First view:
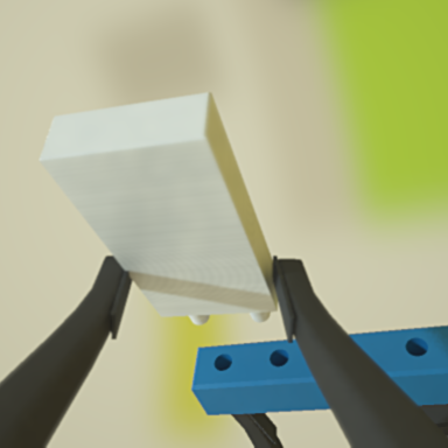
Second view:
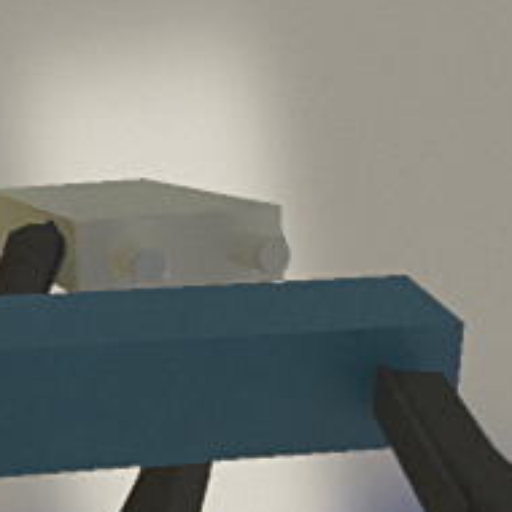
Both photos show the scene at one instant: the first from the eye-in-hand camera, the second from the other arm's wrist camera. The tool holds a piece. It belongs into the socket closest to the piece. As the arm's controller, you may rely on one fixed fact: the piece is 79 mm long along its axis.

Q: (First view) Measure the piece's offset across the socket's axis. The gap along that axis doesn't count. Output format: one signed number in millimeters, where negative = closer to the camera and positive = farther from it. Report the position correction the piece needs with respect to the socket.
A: -1.9
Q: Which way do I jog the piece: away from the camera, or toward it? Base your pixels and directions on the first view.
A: toward
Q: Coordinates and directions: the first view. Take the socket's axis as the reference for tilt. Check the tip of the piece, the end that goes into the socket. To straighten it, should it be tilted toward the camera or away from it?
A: Toward the camera
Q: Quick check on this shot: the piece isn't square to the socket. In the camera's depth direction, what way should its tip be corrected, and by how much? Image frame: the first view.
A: Toward the camera, 13.2°
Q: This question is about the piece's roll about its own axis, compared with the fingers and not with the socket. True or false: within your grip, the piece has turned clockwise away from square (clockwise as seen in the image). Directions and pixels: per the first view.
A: True
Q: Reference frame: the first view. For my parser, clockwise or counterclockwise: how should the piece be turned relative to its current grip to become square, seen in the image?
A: counterclockwise
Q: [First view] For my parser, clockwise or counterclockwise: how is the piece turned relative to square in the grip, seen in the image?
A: clockwise
